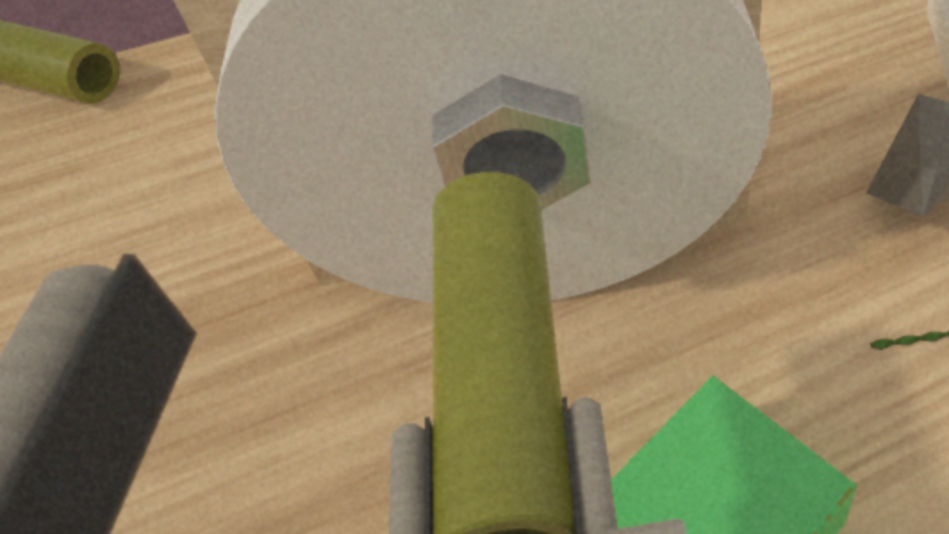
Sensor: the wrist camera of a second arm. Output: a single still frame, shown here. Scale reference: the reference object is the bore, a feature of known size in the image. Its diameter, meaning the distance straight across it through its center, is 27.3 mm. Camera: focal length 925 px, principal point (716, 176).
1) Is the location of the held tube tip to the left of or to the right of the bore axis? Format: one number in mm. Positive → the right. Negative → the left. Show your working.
Tip at (487, 208), bore at (515, 166)
Gap along the axis ≈ 28.7 mm
Pushed straight in, it lands at (482, 124)
Its miss has a component of 29.7 px to the left
Scale that way ≈ 3.92 px/mm
Offset = 29.7 / 3.92 = 7.6 mm
Final answer: -7.6
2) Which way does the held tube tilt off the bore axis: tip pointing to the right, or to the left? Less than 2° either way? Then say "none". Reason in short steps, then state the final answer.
Tip at (487, 208)
50 mm back along its center line: (498, 397)
If it were straight, that would be at (498, 397)
The difference has a component of 0.0 px to the left
At about 5.2 px/mm, that's 0.0 / 5.2 = 0.0 mm
Its tail end leans asin(0.0 / 50) = 0° that way
Final answer: none
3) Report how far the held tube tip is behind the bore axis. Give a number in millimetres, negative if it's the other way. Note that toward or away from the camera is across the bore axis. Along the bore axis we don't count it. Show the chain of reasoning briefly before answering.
Tip at (487, 208), bore at (515, 166)
Gap along the axis ≈ 28.7 mm
Pushed straight in, it lands at (482, 124)
Its miss has a component of 43.5 px toward the viewer
Scale that way ≈ 2.72 px/mm
Offset = 43.5 / 2.72 = 16.0 mm
Final answer: -16.0
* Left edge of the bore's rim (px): (463, 169)
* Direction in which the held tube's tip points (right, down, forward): [-0.21, -0.72, 0.66]
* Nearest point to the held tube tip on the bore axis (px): (522, 248)
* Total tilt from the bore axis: 0°
